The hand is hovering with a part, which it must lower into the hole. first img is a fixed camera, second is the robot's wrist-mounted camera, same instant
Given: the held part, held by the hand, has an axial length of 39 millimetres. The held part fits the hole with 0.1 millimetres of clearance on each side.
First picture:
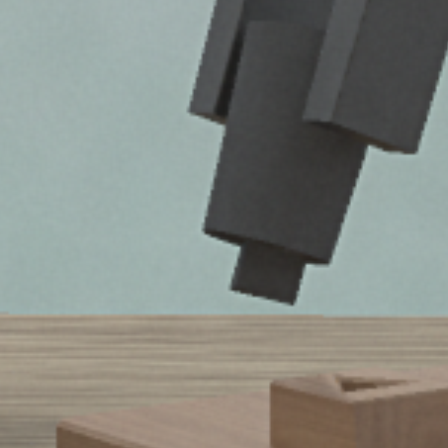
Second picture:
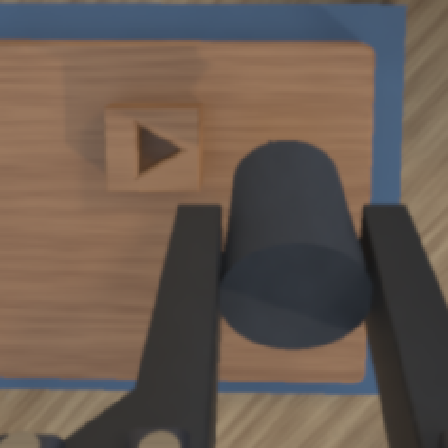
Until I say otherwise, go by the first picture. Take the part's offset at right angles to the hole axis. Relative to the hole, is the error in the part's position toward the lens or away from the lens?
Away from the lens
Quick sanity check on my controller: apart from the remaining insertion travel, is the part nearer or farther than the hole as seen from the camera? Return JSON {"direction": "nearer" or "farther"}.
{"direction": "farther"}
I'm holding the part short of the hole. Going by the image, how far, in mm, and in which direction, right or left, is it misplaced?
16.0 mm, left
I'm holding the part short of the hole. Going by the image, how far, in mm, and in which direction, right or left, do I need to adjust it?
16.0 mm, right
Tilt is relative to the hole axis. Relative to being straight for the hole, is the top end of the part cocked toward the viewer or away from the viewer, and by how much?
Away from the viewer, 13°
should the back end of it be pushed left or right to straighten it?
left
